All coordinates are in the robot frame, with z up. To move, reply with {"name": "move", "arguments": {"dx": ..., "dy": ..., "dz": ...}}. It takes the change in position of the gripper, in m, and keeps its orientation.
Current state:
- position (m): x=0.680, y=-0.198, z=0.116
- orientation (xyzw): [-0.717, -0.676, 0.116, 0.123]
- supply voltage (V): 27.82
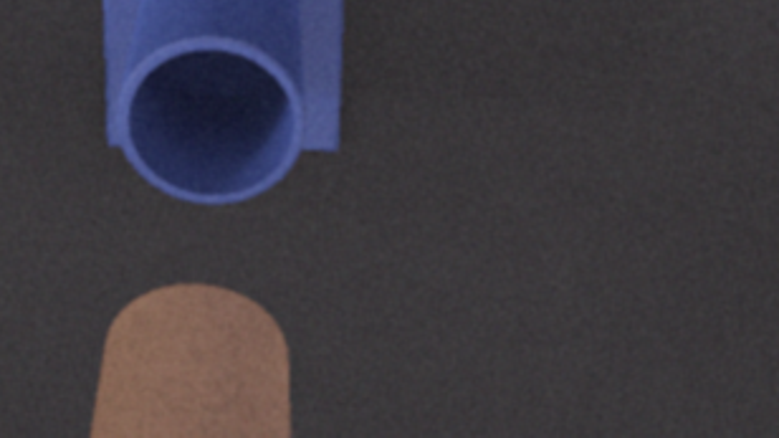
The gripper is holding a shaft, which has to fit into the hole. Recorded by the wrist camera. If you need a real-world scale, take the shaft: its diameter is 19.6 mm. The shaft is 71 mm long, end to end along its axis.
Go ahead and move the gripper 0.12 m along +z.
{"name": "move", "arguments": {"dx": 0.000, "dy": 0.000, "dz": 0.120}}

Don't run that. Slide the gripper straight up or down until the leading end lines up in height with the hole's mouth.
{"name": "move", "arguments": {"dx": 0.000, "dy": 0.000, "dz": -0.025}}
